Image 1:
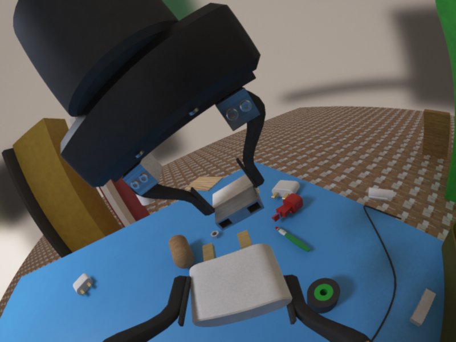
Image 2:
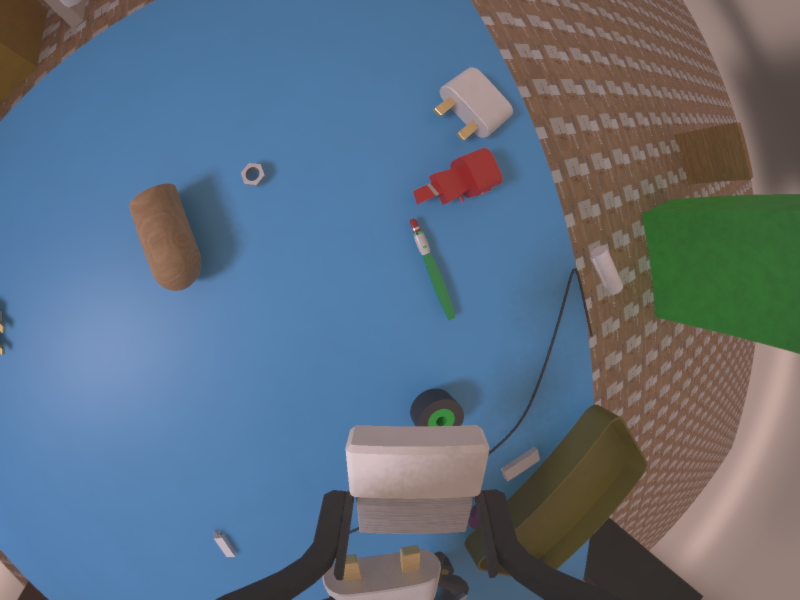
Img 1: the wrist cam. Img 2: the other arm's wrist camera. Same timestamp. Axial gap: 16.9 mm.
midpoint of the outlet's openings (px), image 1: (239, 215)
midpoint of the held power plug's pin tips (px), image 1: (225, 239)
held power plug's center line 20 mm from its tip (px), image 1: (231, 267)
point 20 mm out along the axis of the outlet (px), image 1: (244, 237)
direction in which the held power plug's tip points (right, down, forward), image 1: [-0.15, -0.48, 0.86]
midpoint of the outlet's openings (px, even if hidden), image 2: (412, 523)
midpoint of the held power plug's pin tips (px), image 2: (378, 555)
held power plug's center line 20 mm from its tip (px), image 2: (382, 575)
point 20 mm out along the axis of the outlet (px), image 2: (410, 554)
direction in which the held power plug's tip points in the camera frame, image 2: [-0.03, -0.95, -0.30]
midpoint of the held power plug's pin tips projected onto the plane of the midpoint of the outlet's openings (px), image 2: (377, 528)
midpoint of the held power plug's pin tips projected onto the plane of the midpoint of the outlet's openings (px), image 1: (223, 221)

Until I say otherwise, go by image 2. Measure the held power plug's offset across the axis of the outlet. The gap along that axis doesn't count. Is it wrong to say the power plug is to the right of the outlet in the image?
Yes

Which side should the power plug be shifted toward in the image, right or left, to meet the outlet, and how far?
Right, 11.0 mm

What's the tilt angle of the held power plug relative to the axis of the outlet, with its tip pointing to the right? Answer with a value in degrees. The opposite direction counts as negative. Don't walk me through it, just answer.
-2

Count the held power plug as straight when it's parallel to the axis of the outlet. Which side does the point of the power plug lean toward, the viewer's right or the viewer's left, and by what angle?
The viewer's left, 2°

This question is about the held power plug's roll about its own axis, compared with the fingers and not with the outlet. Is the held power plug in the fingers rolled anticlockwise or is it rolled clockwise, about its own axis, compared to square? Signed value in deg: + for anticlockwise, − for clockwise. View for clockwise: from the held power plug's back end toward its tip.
21

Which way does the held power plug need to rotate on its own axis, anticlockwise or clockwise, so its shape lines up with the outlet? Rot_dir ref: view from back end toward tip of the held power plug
anticlockwise

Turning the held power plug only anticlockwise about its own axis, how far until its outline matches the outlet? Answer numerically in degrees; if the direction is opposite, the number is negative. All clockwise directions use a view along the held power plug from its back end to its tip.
12

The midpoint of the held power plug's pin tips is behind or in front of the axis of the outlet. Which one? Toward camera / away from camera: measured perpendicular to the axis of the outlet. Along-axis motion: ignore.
in front

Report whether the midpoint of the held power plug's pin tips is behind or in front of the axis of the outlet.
in front

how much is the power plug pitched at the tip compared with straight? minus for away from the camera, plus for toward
+6°

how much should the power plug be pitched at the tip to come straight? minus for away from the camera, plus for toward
-6°

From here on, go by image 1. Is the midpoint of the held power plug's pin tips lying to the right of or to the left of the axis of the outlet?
left

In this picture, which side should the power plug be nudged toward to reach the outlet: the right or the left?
It should be nudged toward the right.
